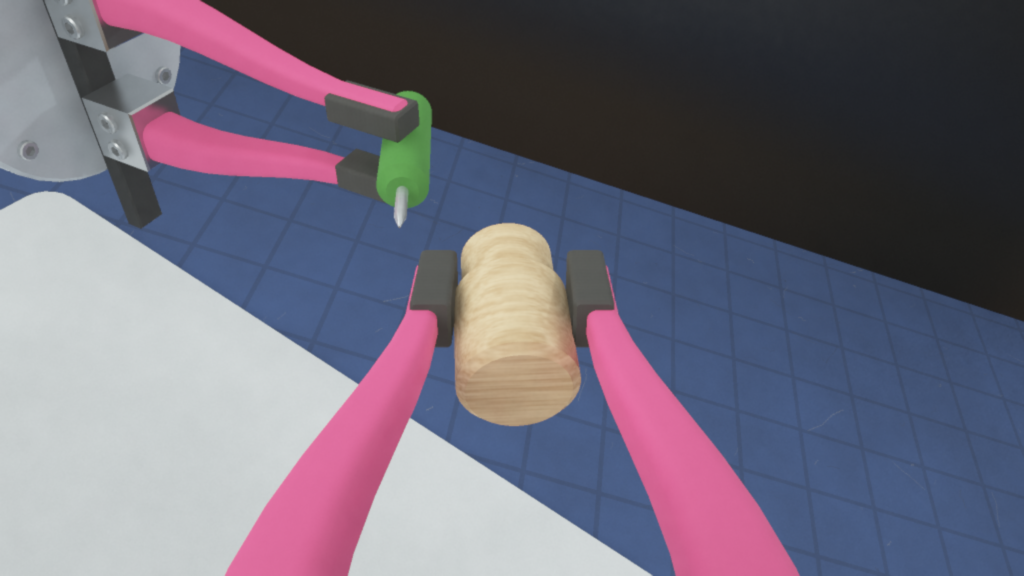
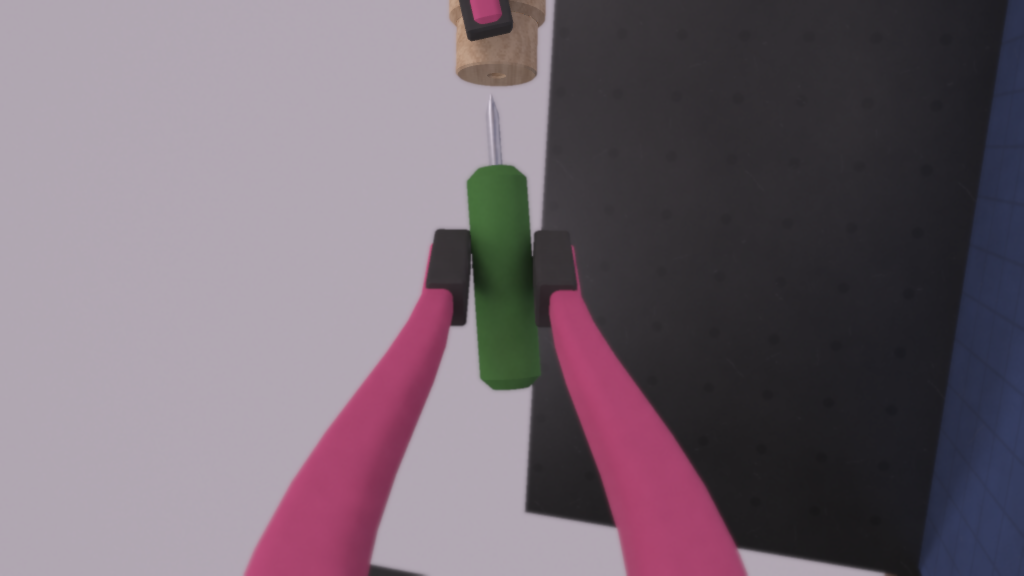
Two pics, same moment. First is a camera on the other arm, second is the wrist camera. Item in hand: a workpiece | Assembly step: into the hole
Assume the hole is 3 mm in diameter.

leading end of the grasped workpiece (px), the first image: [399, 226]
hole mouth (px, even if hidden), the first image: [505, 257]
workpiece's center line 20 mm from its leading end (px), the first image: [403, 173]
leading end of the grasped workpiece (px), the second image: [490, 93]
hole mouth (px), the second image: [496, 75]
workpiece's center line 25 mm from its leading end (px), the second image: [500, 238]
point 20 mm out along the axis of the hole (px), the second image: [495, 177]
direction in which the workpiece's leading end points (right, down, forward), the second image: [-0.07, -1.00, 0.02]
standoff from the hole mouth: 9 mm
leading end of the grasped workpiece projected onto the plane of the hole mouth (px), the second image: [491, 43]
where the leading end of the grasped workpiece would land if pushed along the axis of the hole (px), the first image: [397, 257]

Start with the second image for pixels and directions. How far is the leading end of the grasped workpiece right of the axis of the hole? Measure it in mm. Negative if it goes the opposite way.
-1

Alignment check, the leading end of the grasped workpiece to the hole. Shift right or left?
right

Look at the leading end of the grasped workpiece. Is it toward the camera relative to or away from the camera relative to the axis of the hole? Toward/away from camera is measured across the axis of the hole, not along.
toward

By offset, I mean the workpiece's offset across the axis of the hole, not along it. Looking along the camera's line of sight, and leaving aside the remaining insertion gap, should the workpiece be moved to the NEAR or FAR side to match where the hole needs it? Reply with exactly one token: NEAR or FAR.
FAR

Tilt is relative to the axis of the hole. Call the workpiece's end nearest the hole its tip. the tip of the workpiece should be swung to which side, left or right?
right

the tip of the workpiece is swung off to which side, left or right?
left
